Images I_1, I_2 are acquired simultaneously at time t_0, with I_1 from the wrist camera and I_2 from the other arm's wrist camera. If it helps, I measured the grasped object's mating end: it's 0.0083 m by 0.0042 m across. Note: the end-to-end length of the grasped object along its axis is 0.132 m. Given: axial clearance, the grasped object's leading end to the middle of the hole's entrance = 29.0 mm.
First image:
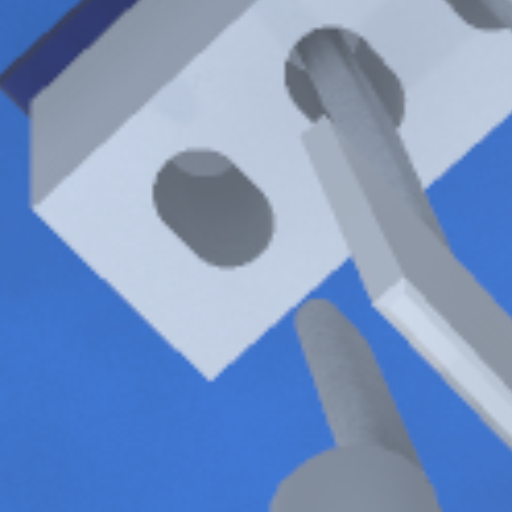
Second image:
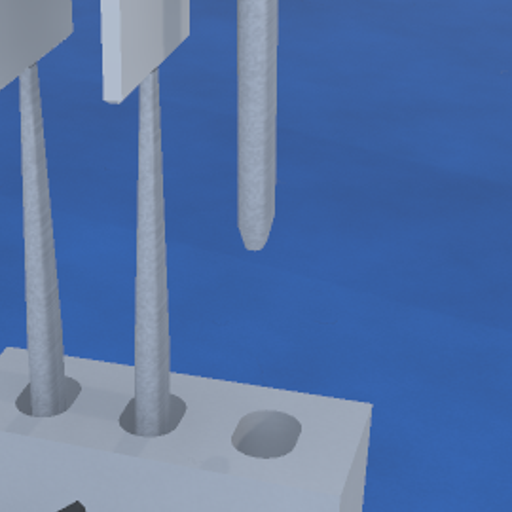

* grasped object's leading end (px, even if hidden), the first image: (327, 323)
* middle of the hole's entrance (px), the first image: (214, 209)
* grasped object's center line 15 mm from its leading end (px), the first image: (347, 375)
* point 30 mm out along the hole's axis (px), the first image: (239, 303)
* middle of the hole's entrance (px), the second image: (266, 433)
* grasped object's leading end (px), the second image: (256, 243)
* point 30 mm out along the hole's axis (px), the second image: (274, 261)
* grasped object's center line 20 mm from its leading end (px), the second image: (257, 117)
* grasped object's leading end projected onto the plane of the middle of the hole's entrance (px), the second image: (250, 404)
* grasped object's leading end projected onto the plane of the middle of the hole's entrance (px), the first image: (293, 232)
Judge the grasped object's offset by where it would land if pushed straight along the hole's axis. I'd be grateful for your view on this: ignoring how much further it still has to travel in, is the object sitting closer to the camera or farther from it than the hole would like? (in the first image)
farther
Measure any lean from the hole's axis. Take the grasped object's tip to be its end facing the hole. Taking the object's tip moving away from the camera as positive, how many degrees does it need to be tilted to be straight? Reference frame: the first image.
-2°
